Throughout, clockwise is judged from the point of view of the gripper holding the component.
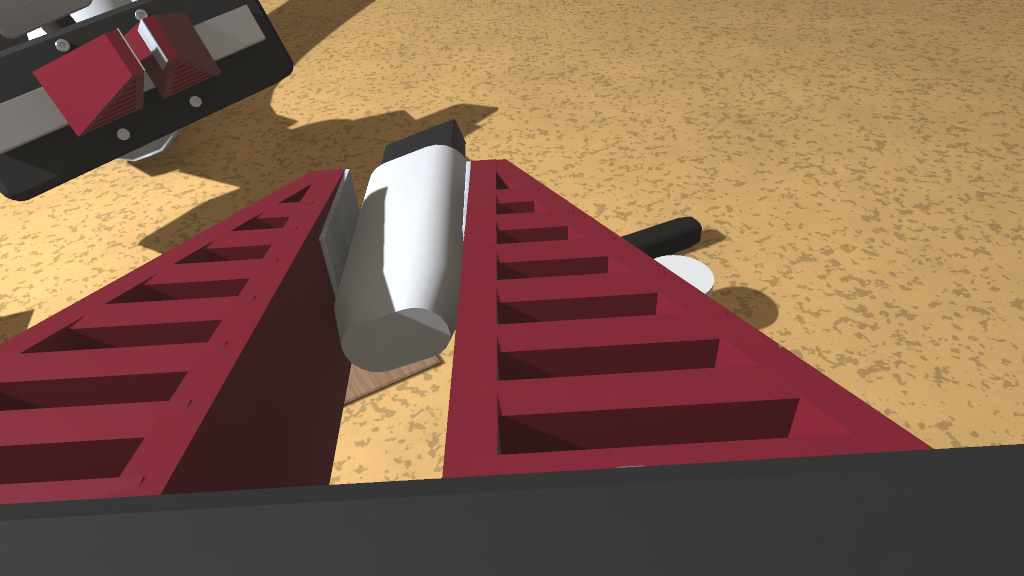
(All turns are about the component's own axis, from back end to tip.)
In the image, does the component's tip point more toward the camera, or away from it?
Away
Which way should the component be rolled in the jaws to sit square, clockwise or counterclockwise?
Clockwise
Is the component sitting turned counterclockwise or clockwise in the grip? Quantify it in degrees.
18° counterclockwise
